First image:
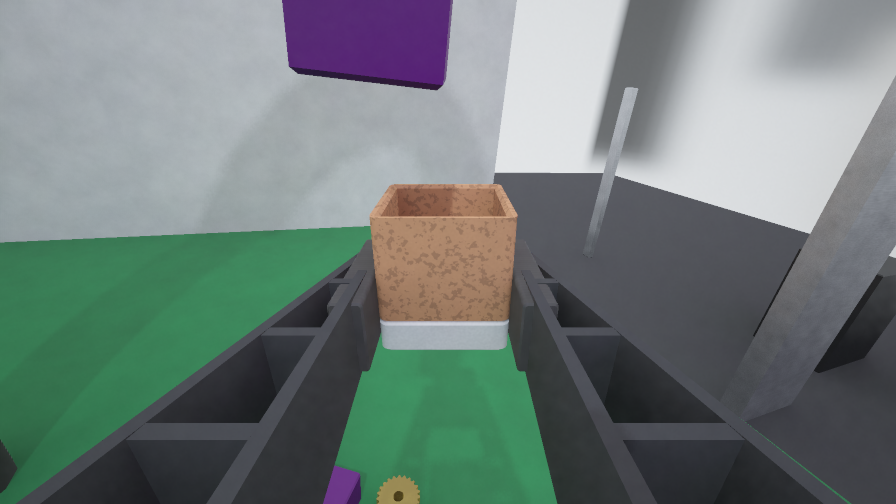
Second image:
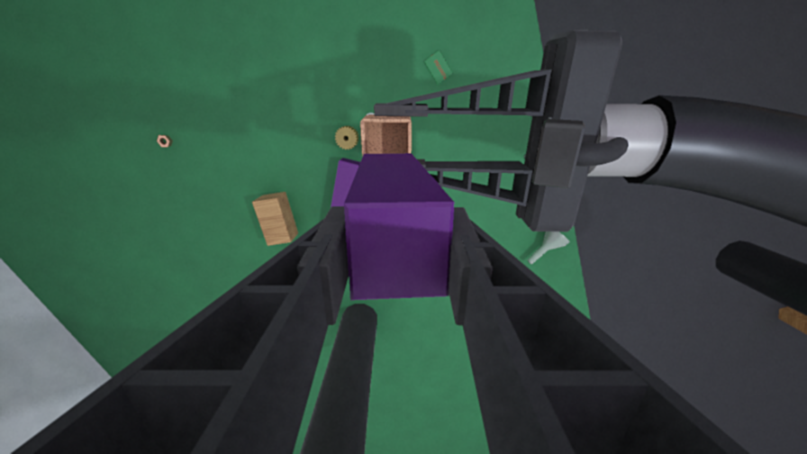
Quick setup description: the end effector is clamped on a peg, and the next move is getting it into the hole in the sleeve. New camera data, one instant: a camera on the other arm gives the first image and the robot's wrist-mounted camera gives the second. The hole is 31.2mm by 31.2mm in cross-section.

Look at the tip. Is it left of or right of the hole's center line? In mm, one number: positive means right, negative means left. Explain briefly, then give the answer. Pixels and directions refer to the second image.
Tip at [388, 176], hole at [386, 145]
Gap along the axis ≈ 29.6 mm
Pushed straight in, it lands at [389, 165]
Its miss has a component of 3.0 px right
Scale that way ≈ 1.36 px/mm
Offset = 3.0 / 1.36 = 2.2 mm
=> 2.2

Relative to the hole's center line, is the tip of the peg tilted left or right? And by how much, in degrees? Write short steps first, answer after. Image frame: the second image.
Tip at [388, 176]
50 mm back along its center line: [390, 194]
If it were straight, that would be at [383, 203]
The difference has a component of 7.2 px right
At about 1.92 px/mm, that's 7.2 / 1.92 = 3.8 mm
Its back end leans asin(3.8 / 50) = 4° that way, so its tip points left
=> Left, 4 deg

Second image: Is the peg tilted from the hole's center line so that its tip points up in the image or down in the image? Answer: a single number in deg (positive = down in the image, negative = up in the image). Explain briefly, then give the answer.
Tip at [388, 176]
50 mm back along its center line: [390, 194]
If it were straight, that would be at [383, 203]
The difference has a component of 9.7 px up in the image
At about 1.81 px/mm, that's 9.7 / 1.81 = 5.4 mm
Its back end leans asin(5.4 / 50) = 6° that way, so its tip points down in the image
=> 6

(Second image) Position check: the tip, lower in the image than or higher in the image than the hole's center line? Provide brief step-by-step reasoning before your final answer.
Tip at [388, 176], hole at [386, 145]
Gap along the axis ≈ 29.6 mm
Pushed straight in, it lands at [389, 165]
Its miss has a component of 20.5 px down in the image
Scale that way ≈ 1.36 px/mm
Offset = 20.5 / 1.36 = 15.1 mm
=> Lower

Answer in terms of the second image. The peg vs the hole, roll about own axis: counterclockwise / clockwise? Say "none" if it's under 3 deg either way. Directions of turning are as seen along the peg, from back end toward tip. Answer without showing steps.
none

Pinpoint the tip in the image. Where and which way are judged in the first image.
[380, 79]

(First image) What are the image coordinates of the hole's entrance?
[444, 198]

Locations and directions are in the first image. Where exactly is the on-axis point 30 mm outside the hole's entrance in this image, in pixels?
[443, 78]

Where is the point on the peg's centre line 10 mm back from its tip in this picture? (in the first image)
[381, 30]

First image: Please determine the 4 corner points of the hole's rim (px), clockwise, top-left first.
[396, 185], [494, 185], [508, 215], [378, 215]

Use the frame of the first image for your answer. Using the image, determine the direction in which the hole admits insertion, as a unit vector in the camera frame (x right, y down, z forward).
[0.00, 0.91, 0.42]

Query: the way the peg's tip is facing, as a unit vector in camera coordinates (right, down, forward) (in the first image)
[-0.11, 0.87, 0.48]

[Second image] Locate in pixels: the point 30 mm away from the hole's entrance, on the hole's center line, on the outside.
[384, 154]

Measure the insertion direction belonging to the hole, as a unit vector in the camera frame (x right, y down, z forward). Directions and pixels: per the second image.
[-0.01, -0.44, 0.90]

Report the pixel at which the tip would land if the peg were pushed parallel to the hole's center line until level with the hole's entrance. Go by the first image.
[389, 200]

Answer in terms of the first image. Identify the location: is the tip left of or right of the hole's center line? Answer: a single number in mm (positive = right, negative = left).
-15.2
